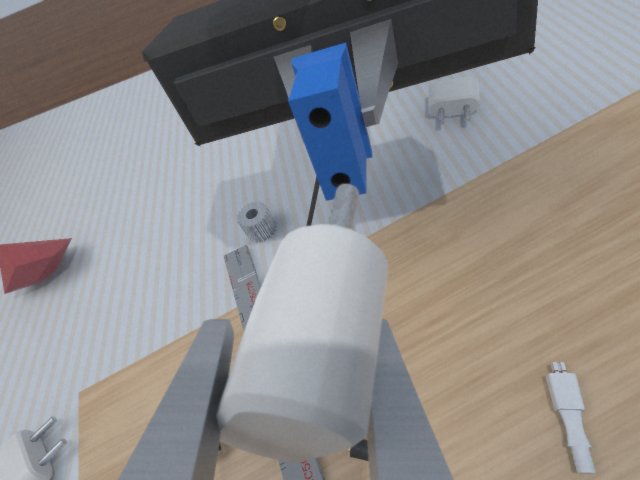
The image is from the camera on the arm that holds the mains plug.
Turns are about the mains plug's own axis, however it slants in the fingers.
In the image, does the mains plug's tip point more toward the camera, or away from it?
Away
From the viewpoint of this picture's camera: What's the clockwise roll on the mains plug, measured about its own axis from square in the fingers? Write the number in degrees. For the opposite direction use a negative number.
+19
